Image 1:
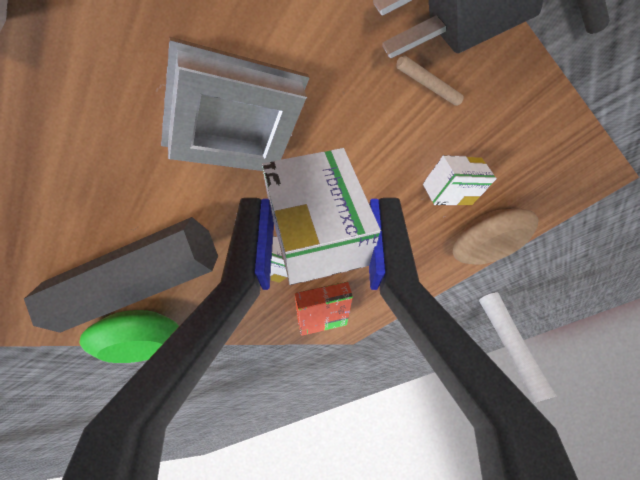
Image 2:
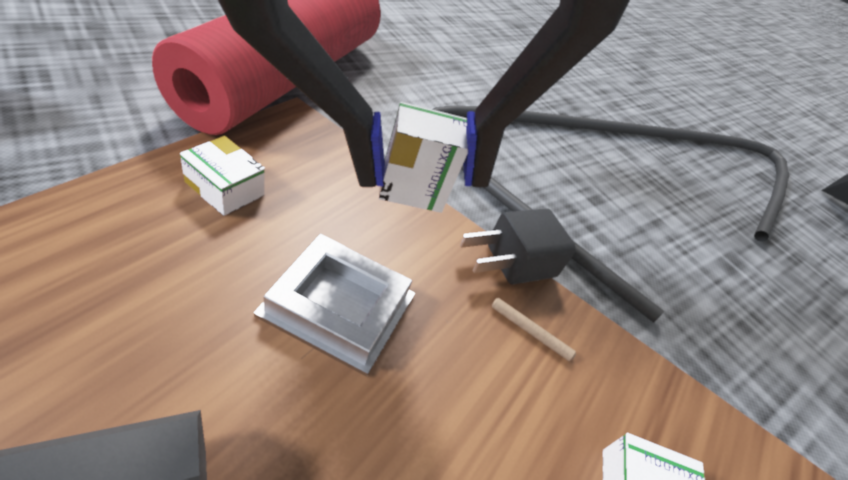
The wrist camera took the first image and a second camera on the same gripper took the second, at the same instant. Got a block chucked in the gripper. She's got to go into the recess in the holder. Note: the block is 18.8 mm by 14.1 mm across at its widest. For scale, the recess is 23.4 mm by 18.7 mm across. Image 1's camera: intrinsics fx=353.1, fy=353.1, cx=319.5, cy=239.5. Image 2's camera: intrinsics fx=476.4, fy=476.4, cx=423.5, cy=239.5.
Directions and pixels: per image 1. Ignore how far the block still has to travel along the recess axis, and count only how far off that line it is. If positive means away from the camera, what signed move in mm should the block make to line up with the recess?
+11 mm
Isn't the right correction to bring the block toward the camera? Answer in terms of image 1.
No
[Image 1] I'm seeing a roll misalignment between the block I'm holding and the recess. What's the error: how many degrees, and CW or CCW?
22.7° CCW
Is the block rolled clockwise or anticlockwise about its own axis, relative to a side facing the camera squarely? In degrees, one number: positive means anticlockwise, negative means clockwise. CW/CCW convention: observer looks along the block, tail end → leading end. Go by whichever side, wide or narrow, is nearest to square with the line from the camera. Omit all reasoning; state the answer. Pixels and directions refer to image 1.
-11.6
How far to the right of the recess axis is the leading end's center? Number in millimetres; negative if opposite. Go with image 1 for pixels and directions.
15
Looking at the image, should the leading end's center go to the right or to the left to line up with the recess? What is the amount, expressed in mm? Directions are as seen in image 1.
left, 15 mm
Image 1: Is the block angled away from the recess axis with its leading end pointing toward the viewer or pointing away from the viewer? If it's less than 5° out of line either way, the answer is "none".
none
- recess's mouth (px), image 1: [235, 129]
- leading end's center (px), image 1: [304, 176]
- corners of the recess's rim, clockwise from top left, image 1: [201, 96], [279, 112], [263, 157], [193, 146]
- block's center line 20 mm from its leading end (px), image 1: [327, 245]
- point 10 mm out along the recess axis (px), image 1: [239, 151]
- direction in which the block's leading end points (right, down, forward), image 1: [-0.27, -0.81, 0.51]
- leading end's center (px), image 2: [411, 190]
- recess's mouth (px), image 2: [342, 287]
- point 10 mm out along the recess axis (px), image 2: [346, 268]
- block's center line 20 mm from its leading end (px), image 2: [429, 135]
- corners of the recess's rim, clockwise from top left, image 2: [326, 253], [386, 284], [360, 324], [295, 290]
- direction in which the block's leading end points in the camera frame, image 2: [-0.27, 0.65, 0.71]
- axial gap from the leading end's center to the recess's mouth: 36 mm
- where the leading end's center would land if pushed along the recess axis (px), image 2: [388, 266]
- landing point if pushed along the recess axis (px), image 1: [278, 89]
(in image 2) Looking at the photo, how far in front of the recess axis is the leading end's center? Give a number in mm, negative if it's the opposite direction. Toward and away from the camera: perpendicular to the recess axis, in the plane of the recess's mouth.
-14
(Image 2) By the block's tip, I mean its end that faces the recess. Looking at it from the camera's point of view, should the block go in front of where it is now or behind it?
front
